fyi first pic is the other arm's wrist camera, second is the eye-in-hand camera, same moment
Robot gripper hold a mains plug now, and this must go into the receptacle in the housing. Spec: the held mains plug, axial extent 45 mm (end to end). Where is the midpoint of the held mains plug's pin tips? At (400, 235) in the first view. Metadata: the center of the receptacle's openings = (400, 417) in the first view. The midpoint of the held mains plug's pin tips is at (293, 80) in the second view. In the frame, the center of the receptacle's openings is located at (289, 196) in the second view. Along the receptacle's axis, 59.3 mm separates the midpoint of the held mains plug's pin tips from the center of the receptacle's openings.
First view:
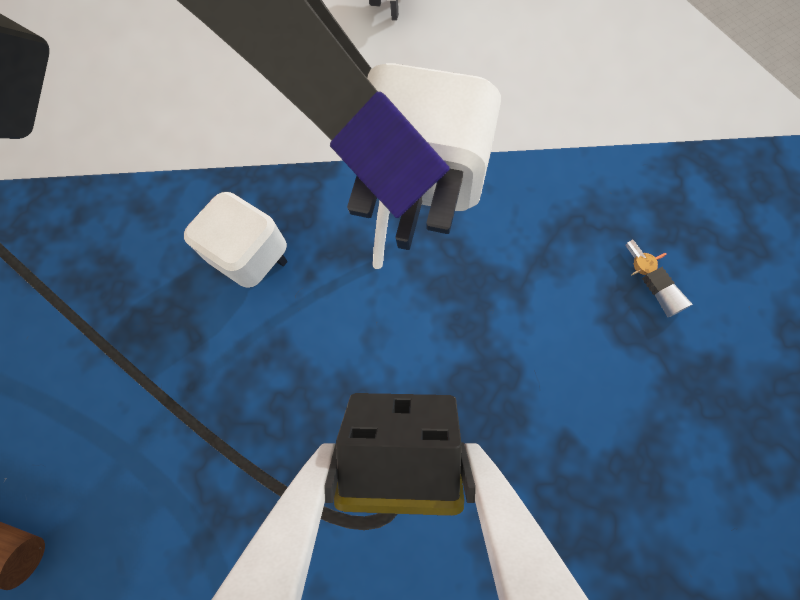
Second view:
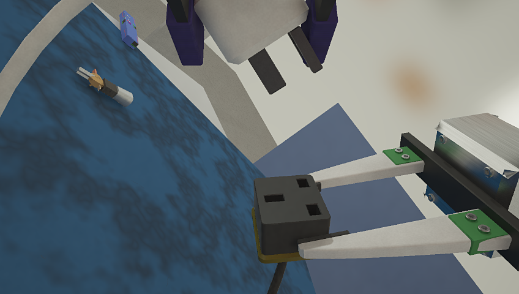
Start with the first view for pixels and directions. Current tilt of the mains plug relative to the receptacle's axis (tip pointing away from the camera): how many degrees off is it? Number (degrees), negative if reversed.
-31

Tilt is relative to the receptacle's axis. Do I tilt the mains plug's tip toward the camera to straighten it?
No.

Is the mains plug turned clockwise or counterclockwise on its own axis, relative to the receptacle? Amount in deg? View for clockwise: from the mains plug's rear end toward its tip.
Clockwise, 5°

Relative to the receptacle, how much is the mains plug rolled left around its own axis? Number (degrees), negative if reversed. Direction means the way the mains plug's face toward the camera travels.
5

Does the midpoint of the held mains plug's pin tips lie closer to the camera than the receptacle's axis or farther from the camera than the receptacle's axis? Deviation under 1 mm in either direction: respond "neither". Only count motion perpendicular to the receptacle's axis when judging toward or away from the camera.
neither

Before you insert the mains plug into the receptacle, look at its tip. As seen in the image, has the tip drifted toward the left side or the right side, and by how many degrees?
The left side, 14 degrees
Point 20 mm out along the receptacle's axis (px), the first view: (400, 360)
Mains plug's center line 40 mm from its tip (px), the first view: (432, 117)
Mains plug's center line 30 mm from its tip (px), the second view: (254, 13)
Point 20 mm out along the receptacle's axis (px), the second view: (290, 162)
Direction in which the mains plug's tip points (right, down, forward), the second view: [0.53, 0.81, 0.26]
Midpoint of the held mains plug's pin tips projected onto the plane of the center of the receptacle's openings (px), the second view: (289, 196)
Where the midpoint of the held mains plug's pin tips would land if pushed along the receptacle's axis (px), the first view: (401, 417)

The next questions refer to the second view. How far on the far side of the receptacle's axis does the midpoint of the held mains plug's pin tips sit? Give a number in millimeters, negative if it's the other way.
0.1
